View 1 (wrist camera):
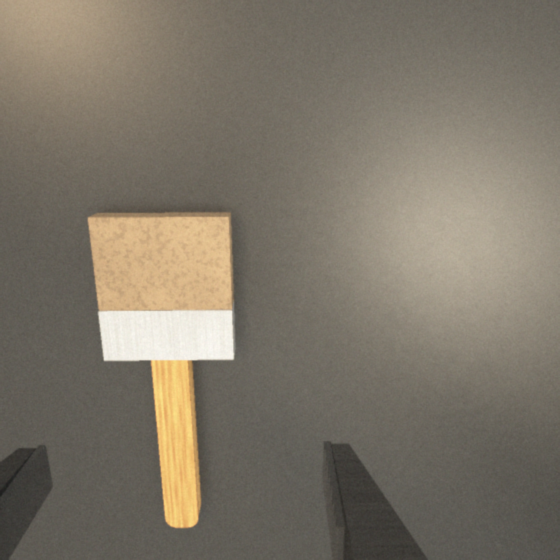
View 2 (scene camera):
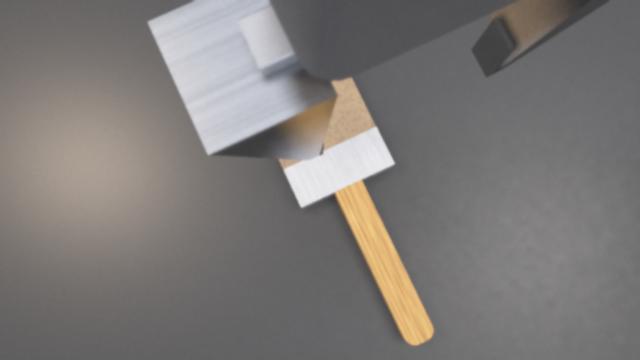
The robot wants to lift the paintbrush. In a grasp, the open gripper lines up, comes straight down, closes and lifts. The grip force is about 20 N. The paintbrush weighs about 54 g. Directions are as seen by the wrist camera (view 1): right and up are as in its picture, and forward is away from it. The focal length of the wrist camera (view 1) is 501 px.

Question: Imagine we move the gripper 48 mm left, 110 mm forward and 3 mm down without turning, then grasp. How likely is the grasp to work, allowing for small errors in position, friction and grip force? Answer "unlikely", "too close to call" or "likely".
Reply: likely

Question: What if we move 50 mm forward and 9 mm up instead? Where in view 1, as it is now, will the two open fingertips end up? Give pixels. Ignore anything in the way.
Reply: [108, 396] and [311, 393]

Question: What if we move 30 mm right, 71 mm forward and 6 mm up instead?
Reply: [192, 392] and [376, 389]
